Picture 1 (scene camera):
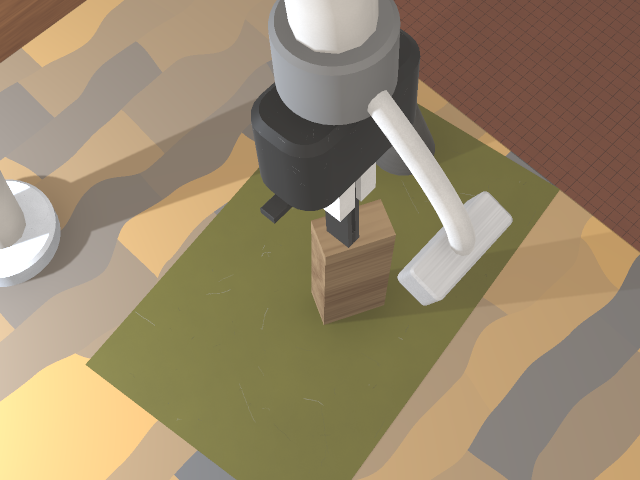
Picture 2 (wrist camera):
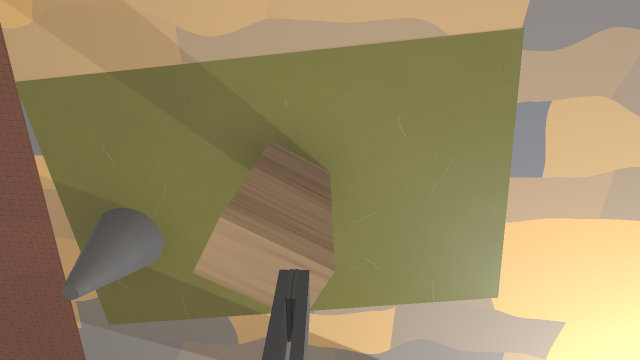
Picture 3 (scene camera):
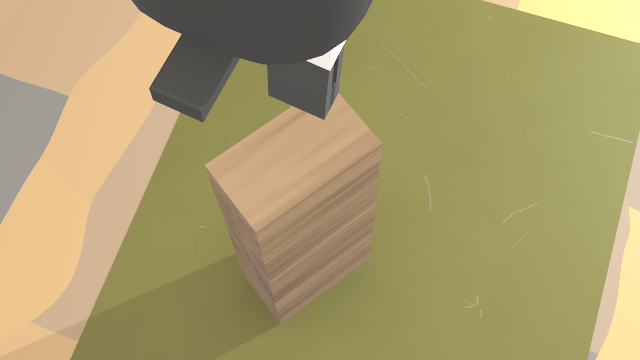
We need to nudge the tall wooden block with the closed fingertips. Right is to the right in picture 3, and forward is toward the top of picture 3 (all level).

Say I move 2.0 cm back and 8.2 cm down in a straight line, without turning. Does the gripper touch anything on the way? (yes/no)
yes
